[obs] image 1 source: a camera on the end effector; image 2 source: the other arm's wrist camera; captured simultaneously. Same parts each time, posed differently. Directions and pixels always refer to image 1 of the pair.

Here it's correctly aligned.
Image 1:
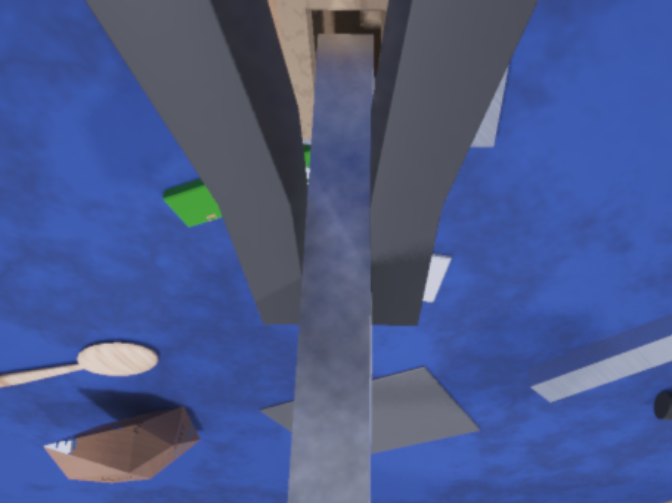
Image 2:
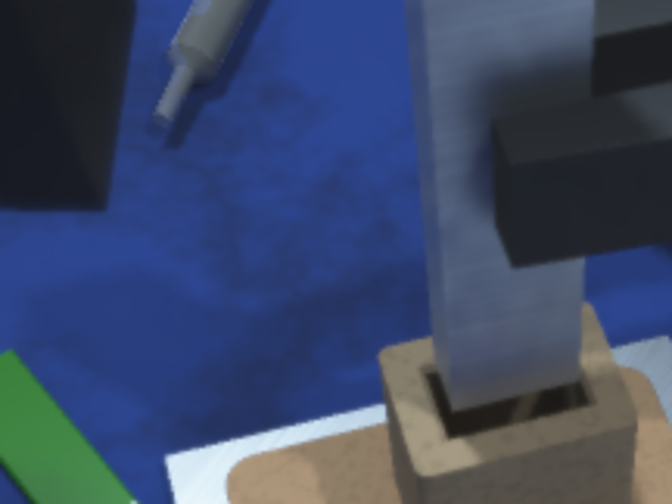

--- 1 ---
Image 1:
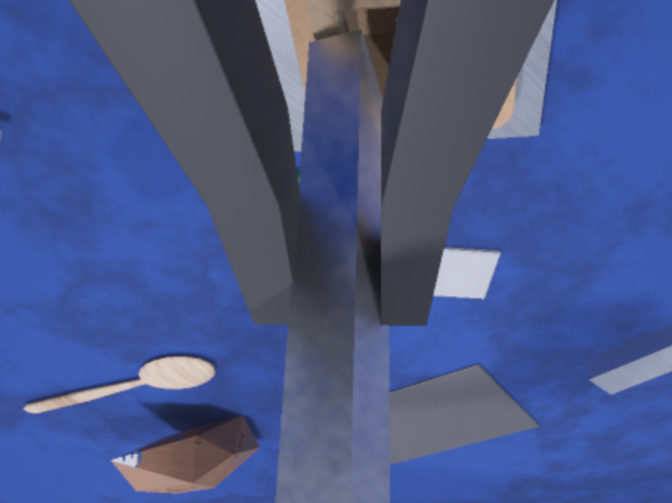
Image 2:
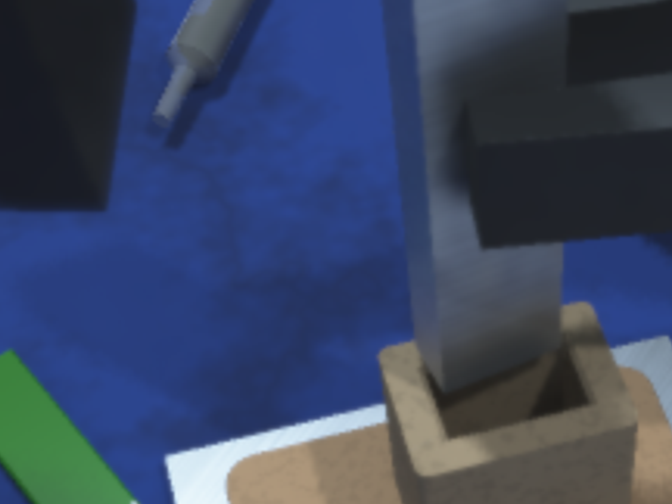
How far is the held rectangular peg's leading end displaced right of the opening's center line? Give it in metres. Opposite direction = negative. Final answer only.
-0.0069
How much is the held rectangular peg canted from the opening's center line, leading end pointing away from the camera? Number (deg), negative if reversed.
0.0
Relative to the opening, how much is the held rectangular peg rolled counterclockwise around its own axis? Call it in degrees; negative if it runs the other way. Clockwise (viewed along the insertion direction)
9.8
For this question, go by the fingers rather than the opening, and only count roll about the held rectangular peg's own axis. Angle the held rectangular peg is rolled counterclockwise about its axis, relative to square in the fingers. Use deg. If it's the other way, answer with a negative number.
15.4
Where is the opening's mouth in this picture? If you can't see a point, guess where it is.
[383, 68]

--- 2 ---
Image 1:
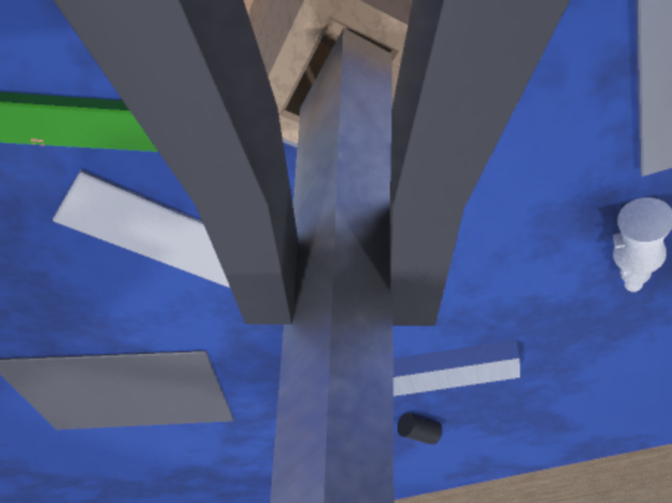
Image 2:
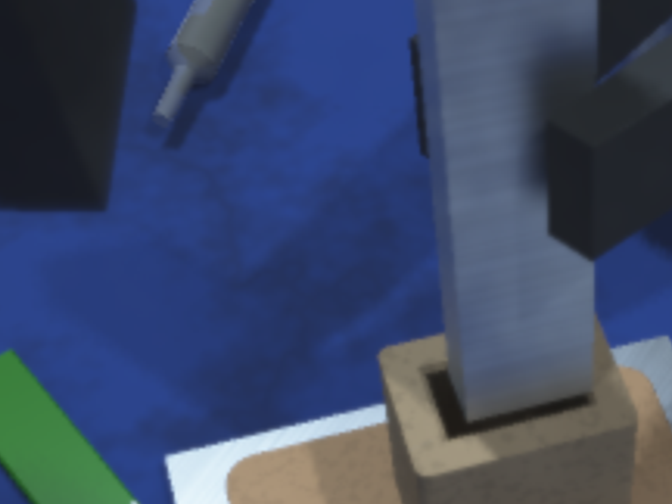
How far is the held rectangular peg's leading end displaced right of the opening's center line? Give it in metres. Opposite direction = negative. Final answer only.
0.0017
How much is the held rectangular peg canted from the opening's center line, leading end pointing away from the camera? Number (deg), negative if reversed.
2.8
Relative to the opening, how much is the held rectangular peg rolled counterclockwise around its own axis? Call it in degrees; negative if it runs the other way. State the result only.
0.2
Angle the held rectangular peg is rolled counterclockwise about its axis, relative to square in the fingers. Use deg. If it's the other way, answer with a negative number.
-29.3
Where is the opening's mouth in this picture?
[336, 84]
